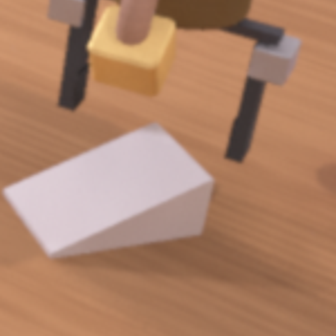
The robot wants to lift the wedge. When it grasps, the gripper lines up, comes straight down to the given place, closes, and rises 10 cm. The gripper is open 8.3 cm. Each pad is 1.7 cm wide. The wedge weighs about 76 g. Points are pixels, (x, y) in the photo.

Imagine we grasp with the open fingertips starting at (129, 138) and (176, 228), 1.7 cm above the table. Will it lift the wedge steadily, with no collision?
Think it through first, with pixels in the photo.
Way in: clear.
The fingers overlap it by 1.5 cm from their tips.
Width at the pads: 6.0 cm
Once gripped, the pads press on it about 10° from head-on.
Weight: about 76 g
Center of mass: (125, 192), 1.4 cm horizontally from the middle of where it's gripped
The pads can hold that.
Answer: Yes.
